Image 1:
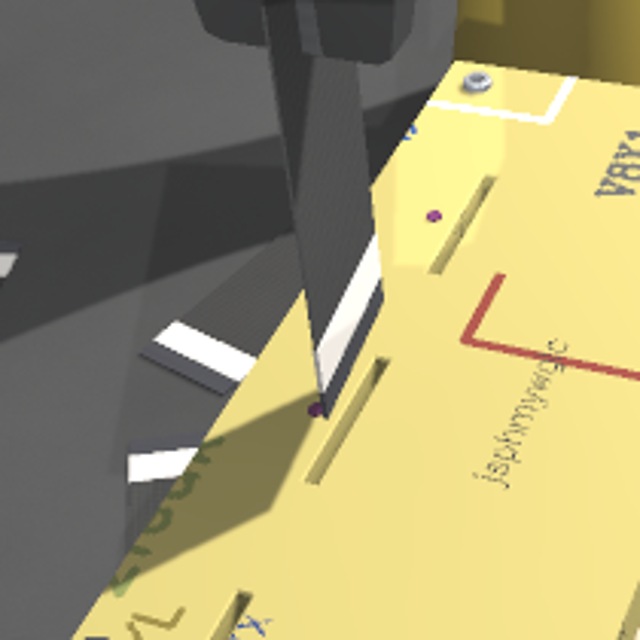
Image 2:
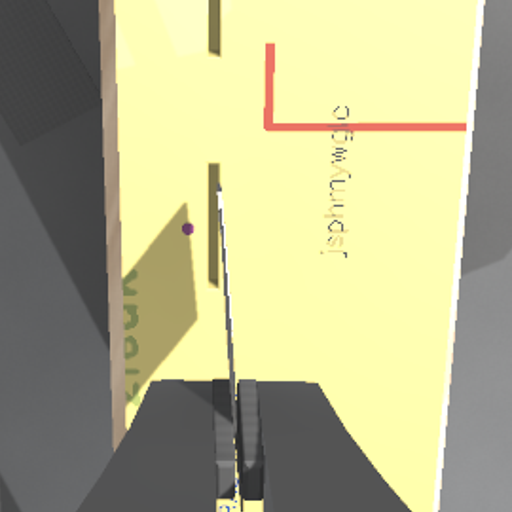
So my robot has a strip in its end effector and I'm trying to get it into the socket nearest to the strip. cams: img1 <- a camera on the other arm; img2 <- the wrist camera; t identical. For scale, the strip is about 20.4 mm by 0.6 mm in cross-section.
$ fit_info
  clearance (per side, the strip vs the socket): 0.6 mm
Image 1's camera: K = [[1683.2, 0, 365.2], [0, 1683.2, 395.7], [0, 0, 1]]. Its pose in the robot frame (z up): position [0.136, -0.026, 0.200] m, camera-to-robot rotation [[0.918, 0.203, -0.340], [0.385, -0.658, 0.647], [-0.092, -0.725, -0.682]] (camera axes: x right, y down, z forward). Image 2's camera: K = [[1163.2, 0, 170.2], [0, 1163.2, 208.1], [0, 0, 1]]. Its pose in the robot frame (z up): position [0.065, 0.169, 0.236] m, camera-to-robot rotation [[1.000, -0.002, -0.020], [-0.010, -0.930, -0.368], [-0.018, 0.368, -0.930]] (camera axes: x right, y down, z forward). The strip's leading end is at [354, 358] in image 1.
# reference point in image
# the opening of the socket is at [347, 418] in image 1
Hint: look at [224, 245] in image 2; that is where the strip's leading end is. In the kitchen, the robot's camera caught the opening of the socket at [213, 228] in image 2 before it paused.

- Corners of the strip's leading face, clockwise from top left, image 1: [378, 301], [383, 302], [328, 418], [323, 417]
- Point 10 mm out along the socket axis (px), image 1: [338, 354]
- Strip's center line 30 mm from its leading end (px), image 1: [325, 137]
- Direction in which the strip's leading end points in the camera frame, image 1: [0.09, 0.73, 0.68]
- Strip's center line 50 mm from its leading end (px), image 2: [235, 424]
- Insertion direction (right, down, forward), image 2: [0.02, -0.37, 0.93]
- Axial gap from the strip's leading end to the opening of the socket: 9.1 mm
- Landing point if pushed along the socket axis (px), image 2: [222, 222]
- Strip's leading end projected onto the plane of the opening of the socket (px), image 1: [362, 415]
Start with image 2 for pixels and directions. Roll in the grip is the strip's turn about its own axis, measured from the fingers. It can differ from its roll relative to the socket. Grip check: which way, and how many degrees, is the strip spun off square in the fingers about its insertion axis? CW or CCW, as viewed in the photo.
CCW 6°
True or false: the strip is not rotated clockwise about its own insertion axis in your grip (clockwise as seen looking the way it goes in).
True
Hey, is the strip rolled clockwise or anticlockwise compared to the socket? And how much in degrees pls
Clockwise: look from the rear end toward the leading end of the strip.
Anticlockwise, 5°
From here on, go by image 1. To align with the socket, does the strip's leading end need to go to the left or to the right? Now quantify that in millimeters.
Left, 1.8 mm
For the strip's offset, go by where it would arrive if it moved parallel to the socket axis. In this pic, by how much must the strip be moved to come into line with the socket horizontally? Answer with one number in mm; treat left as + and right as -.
+1.8 mm
